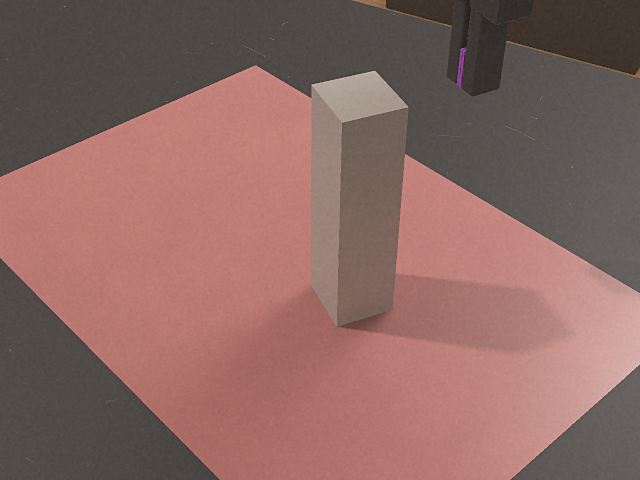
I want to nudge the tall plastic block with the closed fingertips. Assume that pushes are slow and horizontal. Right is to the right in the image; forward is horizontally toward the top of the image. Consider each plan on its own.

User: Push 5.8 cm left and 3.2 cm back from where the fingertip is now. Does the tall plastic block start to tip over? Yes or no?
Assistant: Yes

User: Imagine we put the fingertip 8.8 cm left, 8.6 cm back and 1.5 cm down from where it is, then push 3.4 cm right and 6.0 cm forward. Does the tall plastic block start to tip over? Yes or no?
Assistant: Yes

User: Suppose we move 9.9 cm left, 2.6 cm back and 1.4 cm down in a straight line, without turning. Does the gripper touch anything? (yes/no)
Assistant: yes

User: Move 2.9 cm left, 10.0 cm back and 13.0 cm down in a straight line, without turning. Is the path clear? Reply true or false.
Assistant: false
